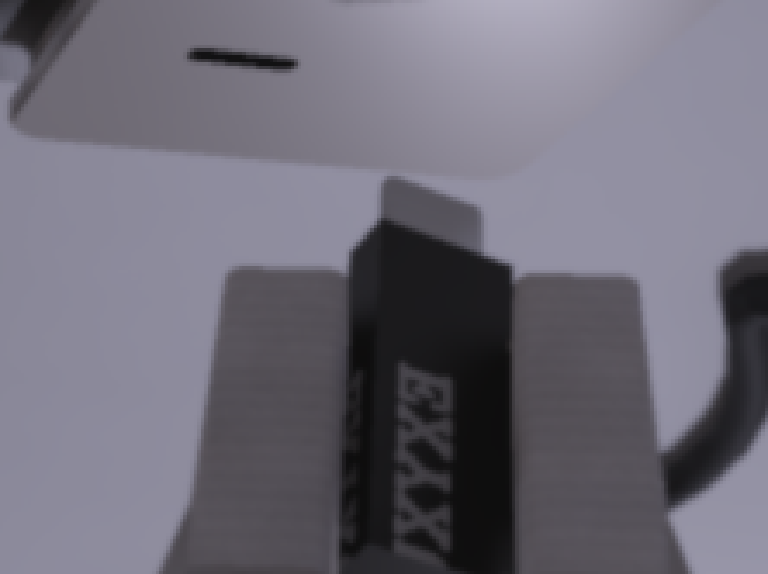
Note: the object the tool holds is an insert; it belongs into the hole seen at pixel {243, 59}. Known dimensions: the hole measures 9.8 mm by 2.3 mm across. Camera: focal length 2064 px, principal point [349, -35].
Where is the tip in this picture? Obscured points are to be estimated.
[432, 197]

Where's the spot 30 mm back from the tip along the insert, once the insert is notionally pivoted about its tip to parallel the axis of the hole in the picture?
[489, 563]

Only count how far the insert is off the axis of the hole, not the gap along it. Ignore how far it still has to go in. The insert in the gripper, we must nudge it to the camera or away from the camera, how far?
To the camera, 7 mm.

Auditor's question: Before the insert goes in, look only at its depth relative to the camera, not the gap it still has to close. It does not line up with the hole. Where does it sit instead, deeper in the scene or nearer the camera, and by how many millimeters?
Deeper in the scene, 7 mm

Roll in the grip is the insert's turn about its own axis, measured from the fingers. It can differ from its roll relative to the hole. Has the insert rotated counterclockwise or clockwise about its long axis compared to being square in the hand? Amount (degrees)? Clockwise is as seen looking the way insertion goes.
Clockwise, 29°

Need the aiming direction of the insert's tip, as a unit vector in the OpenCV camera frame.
[0.04, -0.70, 0.71]

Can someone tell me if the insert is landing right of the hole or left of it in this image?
It's landing right of it.

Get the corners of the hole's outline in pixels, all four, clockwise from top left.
[193, 46], [302, 59], [290, 72], [183, 59]

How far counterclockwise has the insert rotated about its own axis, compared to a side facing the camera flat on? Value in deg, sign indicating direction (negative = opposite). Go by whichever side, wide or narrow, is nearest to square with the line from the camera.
-29

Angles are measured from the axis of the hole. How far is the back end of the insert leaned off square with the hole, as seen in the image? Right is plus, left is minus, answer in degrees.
-8°

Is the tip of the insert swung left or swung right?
It's swung right.

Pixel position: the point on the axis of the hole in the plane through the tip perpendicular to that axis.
[257, 186]

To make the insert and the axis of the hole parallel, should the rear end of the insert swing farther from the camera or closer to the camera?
Farther

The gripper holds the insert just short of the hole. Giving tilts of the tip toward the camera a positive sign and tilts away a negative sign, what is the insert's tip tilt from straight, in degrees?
-16°

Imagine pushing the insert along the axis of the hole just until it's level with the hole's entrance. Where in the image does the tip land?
[412, 74]

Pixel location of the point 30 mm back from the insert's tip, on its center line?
[426, 523]
